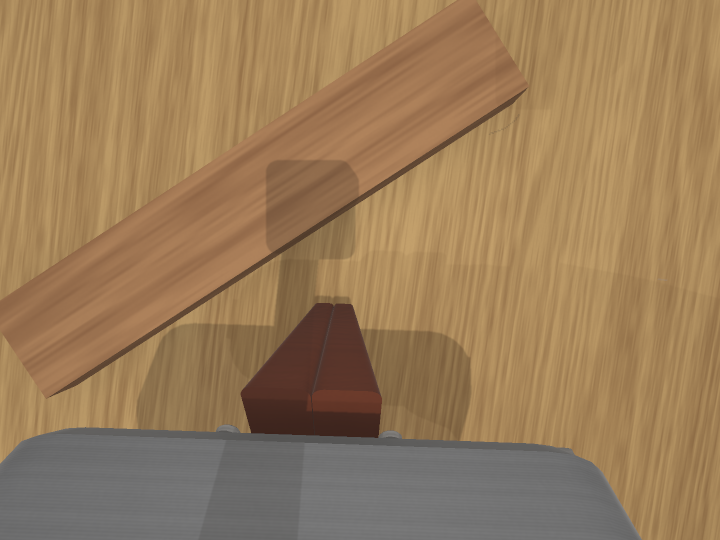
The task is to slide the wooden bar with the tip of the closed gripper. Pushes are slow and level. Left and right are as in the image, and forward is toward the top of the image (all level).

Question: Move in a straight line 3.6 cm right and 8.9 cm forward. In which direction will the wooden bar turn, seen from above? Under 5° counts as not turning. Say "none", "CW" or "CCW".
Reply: CCW

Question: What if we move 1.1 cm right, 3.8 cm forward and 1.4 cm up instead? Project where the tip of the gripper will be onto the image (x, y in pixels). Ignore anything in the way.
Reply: (363, 214)

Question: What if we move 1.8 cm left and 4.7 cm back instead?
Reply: (288, 440)

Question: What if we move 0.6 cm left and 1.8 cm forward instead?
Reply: (318, 272)

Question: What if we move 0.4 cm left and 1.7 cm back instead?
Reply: (324, 364)
